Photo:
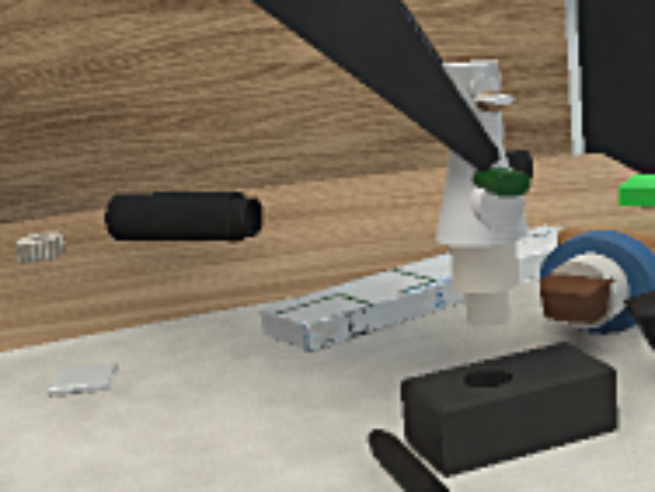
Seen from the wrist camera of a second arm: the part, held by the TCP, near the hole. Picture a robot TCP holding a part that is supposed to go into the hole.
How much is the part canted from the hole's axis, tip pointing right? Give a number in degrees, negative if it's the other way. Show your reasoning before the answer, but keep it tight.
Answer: Tip at (488, 320)
50 mm back along its center line: (474, 121)
If it were straight, that would be at (475, 122)
The difference has a component of 0.5 px left
At about 4.19 px/mm, that's 0.5 / 4.19 = 0.1 mm
Its top leans asin(0.1 / 50) = 0° that way
Final answer: 0
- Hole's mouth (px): (487, 378)
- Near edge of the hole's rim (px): (487, 387)
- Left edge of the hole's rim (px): (462, 379)
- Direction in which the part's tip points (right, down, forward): [0.07, 0.94, 0.33]
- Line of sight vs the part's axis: 73 deg
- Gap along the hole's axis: 15.1 mm
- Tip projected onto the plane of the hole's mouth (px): (492, 377)
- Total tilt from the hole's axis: 2 deg
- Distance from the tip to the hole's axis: 1.5 mm
